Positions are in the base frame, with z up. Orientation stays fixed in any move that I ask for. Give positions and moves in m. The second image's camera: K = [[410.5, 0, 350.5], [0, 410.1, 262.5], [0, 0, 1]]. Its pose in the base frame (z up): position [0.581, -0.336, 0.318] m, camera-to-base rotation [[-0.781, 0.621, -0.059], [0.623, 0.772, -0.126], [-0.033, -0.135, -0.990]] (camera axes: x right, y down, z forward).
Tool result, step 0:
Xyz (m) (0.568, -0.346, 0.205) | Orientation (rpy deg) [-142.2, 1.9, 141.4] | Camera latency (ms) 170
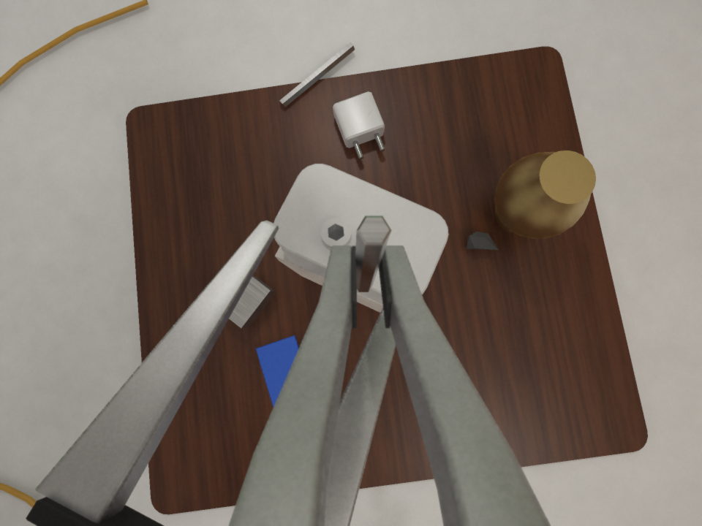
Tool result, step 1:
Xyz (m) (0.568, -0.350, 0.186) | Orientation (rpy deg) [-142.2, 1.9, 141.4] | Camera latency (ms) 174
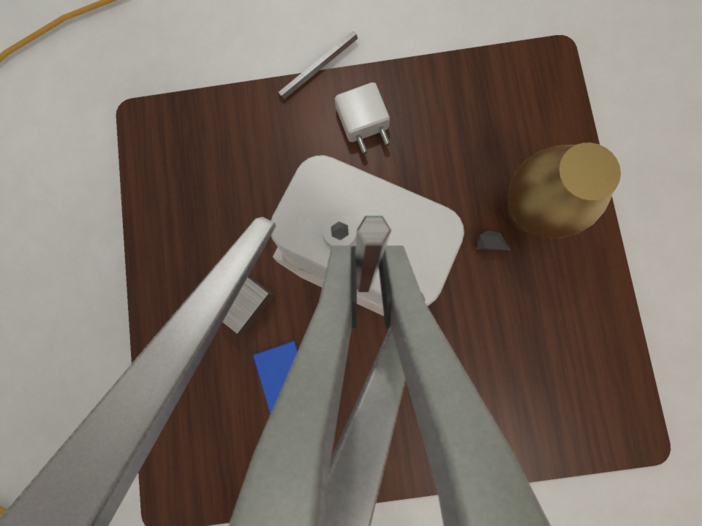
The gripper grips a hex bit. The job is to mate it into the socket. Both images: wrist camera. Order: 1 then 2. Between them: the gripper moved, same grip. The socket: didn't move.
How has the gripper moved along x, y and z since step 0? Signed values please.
(0.000, -0.004, -0.019)

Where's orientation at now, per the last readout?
[-142.2, 1.9, 141.4]
